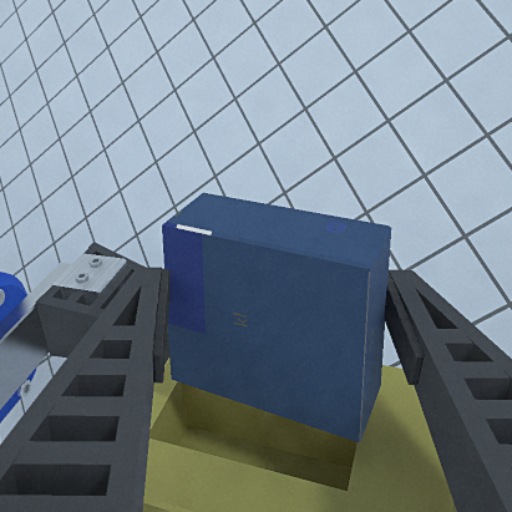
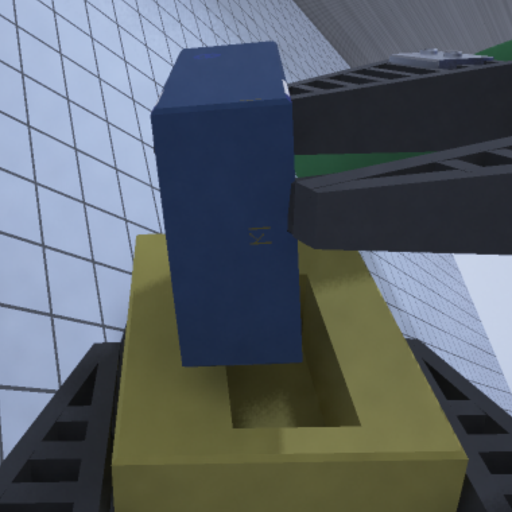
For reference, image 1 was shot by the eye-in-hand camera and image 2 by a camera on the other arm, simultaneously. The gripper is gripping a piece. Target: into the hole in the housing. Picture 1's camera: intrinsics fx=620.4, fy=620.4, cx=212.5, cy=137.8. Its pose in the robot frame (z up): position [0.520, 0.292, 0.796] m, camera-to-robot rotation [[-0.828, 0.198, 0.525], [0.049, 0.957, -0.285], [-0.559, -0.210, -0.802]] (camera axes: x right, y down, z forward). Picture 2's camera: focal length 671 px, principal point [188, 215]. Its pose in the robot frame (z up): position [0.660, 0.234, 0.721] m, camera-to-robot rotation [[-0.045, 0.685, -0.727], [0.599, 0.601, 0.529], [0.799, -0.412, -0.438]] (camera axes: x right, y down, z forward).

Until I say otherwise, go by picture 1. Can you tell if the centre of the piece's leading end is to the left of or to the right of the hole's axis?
Right

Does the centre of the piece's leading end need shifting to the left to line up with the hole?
Yes

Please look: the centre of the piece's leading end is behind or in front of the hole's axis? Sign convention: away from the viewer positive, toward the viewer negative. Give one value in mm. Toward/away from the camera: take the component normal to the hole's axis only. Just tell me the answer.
4

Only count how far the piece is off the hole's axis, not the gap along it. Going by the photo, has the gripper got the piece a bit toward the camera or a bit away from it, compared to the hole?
A bit away from the camera, 4 mm.

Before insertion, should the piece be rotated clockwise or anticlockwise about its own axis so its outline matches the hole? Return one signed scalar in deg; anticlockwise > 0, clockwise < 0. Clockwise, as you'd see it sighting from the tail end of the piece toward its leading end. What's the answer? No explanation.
6

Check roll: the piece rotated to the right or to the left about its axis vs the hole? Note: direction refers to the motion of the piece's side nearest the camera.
Left

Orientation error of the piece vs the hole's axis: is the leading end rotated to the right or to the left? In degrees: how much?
4° left

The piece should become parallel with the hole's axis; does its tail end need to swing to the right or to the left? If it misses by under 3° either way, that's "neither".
Left

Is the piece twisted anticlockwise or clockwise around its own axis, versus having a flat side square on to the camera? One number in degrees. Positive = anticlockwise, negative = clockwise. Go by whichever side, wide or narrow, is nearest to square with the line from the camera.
-22

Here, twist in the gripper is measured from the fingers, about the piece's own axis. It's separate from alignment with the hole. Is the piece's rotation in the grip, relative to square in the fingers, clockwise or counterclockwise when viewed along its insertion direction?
Clockwise

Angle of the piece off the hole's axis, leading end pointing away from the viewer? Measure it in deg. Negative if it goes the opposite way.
-5

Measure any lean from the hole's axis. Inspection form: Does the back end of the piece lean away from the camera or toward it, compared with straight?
The back end leans 5° away from the camera.
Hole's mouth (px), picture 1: [254, 426]
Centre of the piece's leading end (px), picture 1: [274, 384]
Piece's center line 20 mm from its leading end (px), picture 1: [274, 301]
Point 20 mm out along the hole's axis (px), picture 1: [247, 350]
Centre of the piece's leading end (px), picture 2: [242, 293]
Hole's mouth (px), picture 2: [276, 338]
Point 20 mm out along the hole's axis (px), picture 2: [283, 229]
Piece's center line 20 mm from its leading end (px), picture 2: [233, 180]
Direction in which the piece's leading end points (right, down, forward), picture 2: [0.10, 0.91, 0.40]
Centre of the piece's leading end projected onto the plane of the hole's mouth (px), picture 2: [241, 327]
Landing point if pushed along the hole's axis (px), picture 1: [276, 409]
